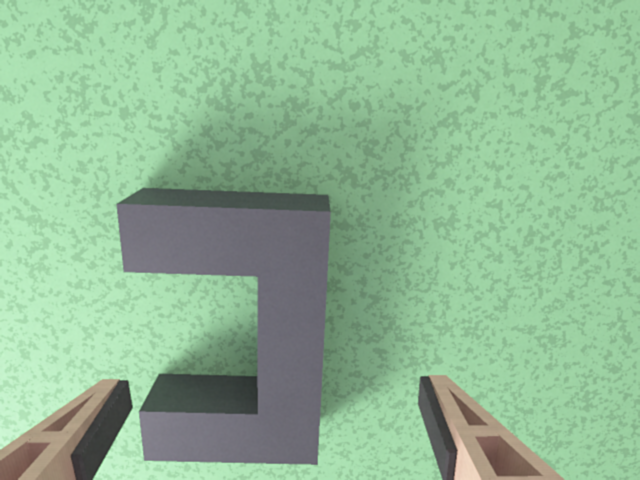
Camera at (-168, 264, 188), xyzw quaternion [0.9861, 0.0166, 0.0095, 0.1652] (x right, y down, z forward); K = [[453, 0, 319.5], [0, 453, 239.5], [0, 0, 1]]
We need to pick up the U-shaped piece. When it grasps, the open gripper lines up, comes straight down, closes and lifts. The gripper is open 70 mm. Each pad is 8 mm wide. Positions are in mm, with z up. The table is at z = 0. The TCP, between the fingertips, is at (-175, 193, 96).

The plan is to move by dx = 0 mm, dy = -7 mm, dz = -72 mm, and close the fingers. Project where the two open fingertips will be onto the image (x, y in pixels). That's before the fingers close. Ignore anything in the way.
(201, 291) and (376, 289)

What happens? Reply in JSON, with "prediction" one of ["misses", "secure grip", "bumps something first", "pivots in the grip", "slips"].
{"prediction": "secure grip"}
